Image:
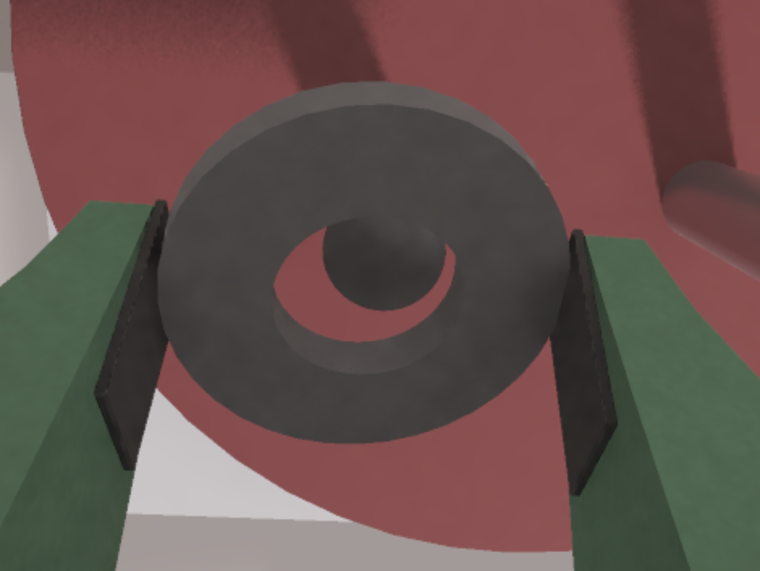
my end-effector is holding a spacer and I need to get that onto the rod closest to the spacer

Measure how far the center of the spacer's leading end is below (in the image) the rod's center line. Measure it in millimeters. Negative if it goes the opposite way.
-0.5
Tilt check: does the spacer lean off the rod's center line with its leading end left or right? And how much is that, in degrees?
Left, 6.3°
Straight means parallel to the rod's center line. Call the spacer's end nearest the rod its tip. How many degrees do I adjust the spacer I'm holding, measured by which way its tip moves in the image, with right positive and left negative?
6.3°
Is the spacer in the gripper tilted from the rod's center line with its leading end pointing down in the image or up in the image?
Up
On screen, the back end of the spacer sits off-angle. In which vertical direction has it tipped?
Down
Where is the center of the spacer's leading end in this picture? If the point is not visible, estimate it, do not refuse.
(364, 270)
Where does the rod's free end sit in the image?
(384, 252)
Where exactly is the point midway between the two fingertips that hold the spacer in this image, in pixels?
(369, 257)
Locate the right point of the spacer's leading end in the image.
(552, 257)
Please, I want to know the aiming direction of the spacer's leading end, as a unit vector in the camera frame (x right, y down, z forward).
[-0.13, -0.62, 0.77]
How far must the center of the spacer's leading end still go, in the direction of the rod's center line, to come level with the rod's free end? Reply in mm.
Can't tell exactly from nearly end-on: about 7 to 18 mm. A look from the side would help.
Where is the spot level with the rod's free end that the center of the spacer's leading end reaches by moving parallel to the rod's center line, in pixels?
(366, 247)
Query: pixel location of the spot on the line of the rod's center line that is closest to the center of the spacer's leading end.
(384, 275)
